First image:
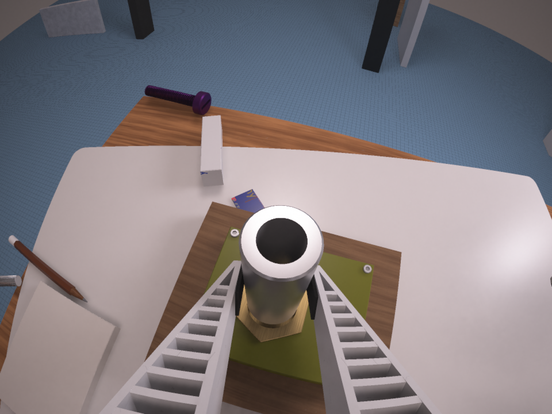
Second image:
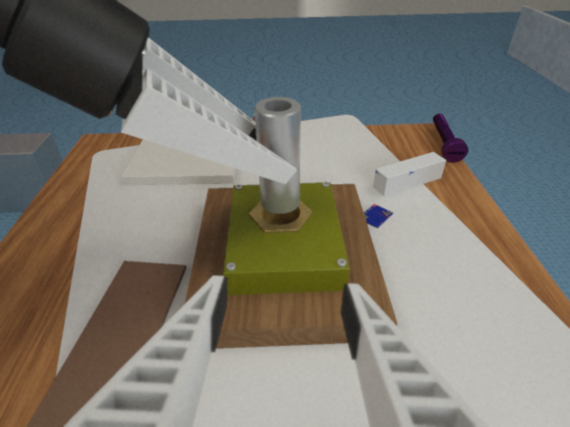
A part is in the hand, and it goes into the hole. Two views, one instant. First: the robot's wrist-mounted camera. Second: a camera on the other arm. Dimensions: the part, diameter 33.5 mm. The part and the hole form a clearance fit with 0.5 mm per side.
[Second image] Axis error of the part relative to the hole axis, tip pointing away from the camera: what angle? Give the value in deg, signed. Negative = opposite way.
0

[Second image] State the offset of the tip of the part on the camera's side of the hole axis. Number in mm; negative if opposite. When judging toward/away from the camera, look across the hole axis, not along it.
-0.1
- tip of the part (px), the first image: (272, 299)
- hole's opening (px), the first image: (272, 303)
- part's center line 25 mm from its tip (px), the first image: (274, 287)
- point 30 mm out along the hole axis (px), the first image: (274, 291)
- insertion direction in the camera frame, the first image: [-0.05, 0.53, 0.85]
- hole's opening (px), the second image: (280, 212)
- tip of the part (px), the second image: (280, 201)
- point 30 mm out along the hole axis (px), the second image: (279, 183)
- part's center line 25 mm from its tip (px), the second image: (279, 176)
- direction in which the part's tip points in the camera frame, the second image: [0.01, 0.78, 0.63]
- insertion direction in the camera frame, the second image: [0.01, 0.78, 0.63]
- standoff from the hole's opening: 11.7 mm
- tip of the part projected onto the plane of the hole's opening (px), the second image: (280, 211)
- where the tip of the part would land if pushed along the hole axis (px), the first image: (272, 303)
